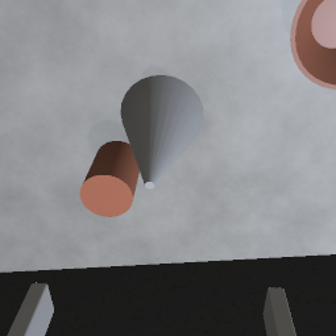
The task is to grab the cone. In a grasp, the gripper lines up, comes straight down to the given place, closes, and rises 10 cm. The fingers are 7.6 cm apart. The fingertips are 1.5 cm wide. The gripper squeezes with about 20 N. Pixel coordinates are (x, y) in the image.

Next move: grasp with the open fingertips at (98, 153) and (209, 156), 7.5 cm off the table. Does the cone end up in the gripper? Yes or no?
Yes
